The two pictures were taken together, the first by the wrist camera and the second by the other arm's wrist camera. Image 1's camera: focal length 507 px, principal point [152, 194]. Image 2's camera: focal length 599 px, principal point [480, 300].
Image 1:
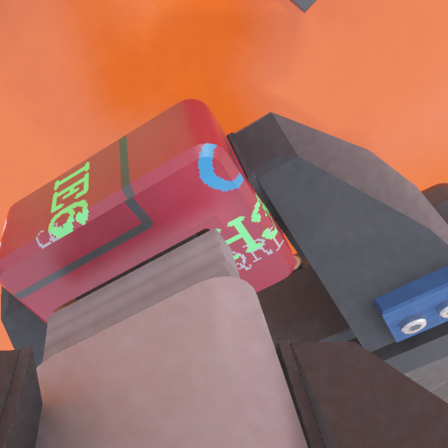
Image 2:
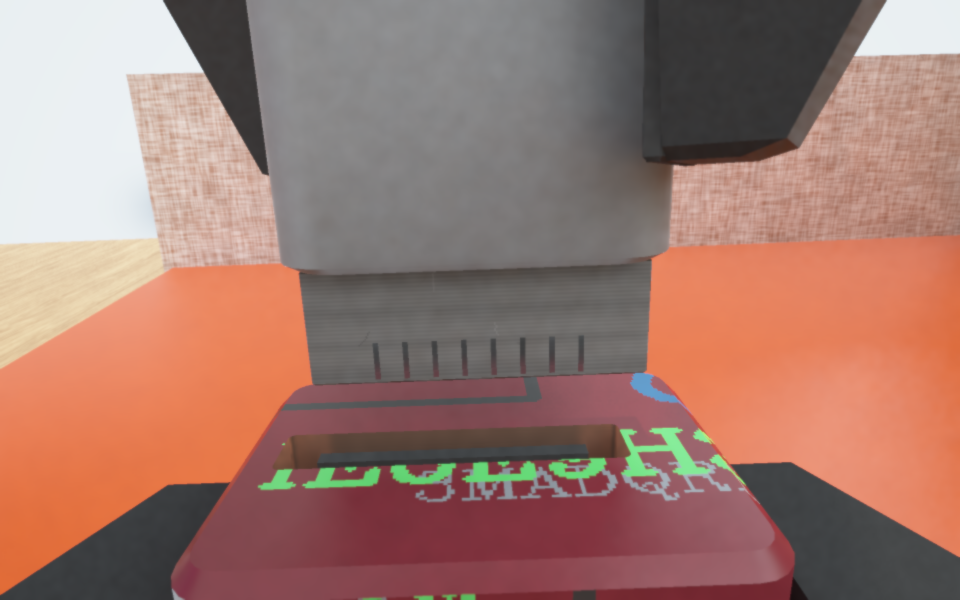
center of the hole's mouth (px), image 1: [135, 281]
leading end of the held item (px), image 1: [136, 283]
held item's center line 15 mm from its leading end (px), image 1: [142, 364]
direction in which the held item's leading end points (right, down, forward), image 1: [-0.07, -0.56, 0.82]
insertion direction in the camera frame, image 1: [-0.08, -0.56, 0.82]
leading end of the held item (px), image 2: [479, 368]
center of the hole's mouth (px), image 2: [452, 445]
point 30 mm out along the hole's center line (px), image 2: [436, 99]
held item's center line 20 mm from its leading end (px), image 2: [471, 153]
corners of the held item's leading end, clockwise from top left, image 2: [324, 364], [632, 352], [647, 373], [311, 386]
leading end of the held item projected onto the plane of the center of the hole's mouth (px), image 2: [481, 422]
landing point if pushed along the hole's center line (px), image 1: [134, 259]
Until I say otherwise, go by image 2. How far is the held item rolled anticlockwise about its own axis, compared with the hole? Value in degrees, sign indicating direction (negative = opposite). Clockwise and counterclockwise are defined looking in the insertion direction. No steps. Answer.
0.0
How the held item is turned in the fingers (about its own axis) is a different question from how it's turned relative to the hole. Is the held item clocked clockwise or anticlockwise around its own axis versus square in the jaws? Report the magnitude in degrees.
31.4° anticlockwise
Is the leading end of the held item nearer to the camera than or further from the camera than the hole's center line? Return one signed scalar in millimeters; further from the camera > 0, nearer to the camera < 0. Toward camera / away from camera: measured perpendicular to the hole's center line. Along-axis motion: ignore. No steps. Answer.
4.2
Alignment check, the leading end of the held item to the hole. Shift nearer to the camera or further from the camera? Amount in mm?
4.2 mm nearer
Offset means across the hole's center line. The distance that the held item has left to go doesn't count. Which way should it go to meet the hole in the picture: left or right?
Left
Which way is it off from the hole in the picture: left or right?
Right
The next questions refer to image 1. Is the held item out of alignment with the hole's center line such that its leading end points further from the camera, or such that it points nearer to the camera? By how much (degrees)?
0.1° further
